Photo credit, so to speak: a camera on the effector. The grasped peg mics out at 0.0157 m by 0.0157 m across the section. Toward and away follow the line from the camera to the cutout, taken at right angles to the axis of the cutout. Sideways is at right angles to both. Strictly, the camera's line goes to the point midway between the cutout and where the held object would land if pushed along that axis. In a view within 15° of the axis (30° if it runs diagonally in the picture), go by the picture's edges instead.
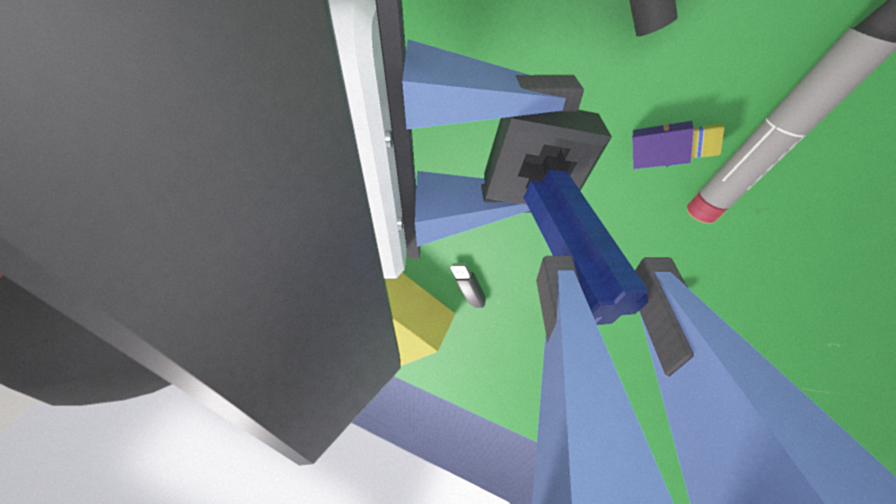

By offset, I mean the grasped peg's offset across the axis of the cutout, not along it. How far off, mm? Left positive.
1.6 mm
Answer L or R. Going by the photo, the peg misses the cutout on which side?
L
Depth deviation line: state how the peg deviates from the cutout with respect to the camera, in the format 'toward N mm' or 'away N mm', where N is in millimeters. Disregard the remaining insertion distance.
away 3.4 mm
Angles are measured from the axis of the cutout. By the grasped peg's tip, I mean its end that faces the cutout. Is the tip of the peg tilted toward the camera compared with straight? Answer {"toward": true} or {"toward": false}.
{"toward": true}
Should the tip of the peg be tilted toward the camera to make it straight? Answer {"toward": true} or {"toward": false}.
{"toward": false}
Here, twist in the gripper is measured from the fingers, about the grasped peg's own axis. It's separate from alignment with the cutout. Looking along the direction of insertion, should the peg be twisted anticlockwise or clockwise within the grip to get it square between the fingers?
anticlockwise
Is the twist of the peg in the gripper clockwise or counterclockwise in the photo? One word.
clockwise
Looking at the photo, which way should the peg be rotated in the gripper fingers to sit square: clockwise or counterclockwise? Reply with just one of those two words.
counterclockwise
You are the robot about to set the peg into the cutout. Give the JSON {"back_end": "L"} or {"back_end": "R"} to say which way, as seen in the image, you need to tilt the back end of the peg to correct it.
{"back_end": "L"}
